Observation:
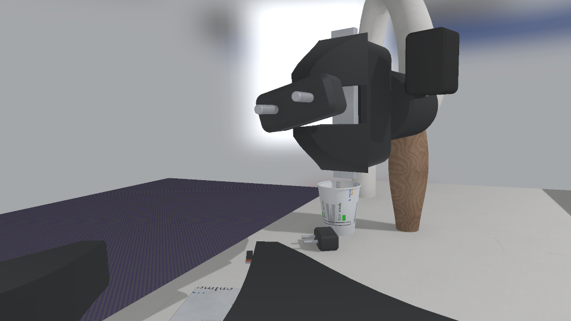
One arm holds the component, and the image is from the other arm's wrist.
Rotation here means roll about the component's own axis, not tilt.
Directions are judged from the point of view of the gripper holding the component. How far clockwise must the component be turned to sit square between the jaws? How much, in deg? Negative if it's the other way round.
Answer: -15

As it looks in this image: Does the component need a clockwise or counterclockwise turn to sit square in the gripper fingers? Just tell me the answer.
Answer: Clockwise

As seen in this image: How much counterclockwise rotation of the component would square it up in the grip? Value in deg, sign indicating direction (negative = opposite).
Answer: -15

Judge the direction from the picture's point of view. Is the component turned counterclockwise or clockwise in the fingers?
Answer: Counterclockwise
